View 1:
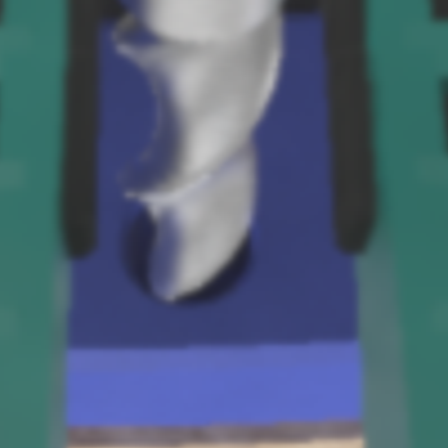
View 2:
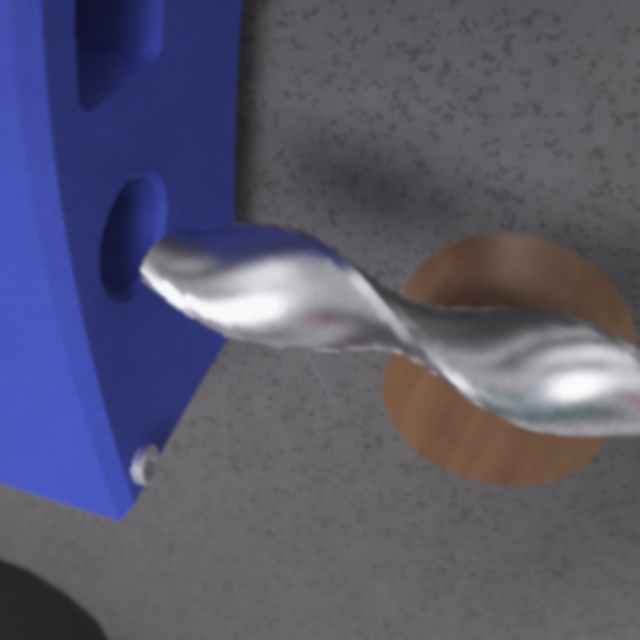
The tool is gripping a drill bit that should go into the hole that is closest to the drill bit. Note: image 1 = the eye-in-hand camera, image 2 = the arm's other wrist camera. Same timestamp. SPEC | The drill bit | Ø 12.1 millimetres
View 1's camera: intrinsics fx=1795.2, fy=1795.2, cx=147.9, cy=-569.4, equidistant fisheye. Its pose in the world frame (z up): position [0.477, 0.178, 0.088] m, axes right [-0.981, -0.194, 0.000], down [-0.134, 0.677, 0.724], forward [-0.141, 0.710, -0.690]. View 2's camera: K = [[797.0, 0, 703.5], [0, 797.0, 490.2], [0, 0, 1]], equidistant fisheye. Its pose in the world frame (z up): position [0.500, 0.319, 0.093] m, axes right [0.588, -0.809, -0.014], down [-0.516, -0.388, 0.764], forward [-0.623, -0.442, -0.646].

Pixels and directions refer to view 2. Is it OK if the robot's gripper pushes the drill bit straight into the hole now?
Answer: Not yet. Swing the drill bit's tail end 3 degrees toward the top of the picture and 3 degrees toward the viewer, pivoting on its leading end. Shift the drill bit 1 mm toward the top of the picture and 1 mm away from the viewer. Then slide it straight in.
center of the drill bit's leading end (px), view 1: (184, 242)
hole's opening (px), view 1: (188, 242)
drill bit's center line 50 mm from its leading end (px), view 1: (196, 31)
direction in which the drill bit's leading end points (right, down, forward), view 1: [0.00, 0.69, 0.72]
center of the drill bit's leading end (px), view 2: (168, 254)
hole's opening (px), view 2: (134, 236)
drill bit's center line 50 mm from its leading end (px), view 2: (627, 397)
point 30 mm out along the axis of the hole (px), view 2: (394, 295)
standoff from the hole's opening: 5 mm
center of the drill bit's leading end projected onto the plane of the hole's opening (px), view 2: (126, 245)
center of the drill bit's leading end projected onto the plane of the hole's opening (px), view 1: (188, 259)

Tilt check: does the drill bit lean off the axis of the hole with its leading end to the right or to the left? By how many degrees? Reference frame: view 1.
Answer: left, 4 degrees

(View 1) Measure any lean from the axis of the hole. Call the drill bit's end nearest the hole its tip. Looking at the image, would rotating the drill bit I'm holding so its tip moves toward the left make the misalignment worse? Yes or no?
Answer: Yes
